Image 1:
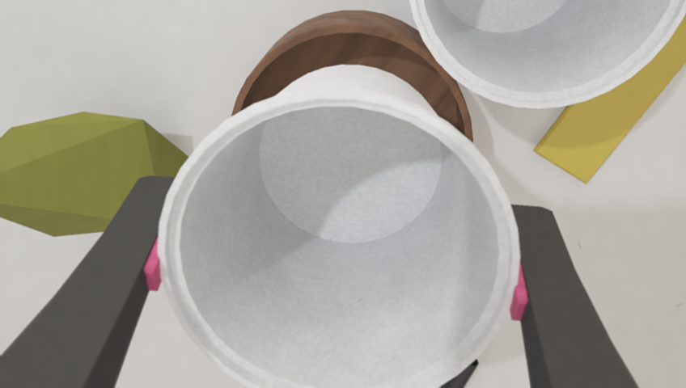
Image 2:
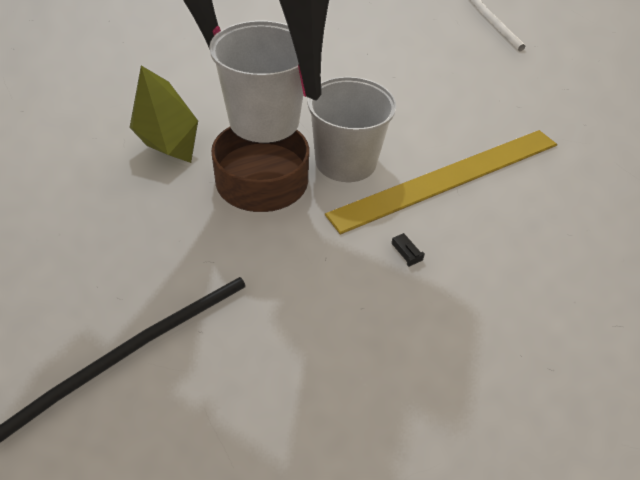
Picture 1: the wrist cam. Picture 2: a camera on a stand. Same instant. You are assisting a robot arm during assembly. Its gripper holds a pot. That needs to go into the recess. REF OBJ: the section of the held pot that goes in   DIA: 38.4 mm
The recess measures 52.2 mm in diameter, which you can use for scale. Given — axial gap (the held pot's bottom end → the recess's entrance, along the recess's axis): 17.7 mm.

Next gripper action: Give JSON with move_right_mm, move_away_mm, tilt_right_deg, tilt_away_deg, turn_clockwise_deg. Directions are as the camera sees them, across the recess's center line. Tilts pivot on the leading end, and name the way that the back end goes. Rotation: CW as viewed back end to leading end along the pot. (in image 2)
{"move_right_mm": -2.8, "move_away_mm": -2.7, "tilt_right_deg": 0, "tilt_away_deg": 0, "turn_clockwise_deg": 0}
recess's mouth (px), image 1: (350, 149)
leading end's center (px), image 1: (350, 159)
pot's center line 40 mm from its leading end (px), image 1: (338, 253)
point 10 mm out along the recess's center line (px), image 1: (348, 164)
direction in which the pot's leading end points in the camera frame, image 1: [0.04, -0.39, 0.92]
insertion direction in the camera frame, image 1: [0.04, -0.39, 0.92]
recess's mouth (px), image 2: (260, 148)
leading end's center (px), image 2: (264, 120)
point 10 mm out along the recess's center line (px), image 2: (260, 134)
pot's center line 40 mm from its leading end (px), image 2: (261, 54)
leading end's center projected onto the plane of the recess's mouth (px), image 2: (265, 145)
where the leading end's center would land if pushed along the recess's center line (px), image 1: (353, 133)
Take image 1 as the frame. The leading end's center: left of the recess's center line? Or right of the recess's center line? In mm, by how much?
right, 0.3 mm
